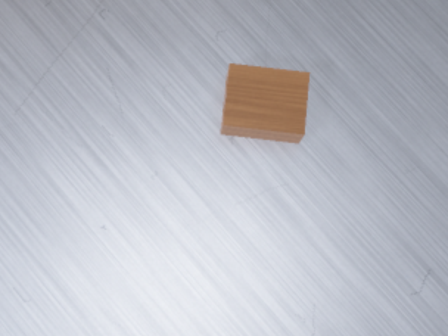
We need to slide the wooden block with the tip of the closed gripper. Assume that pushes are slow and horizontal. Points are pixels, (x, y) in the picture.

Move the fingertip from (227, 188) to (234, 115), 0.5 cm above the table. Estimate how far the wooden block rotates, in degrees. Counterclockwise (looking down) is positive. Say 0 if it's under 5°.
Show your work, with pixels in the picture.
In the picture, it goes mostly up.
The center of mass is at (264, 103).
The push's line passes left of the center of mass.
Pushing up, left of the center of mass, turns it clockwise.
Answer: -38
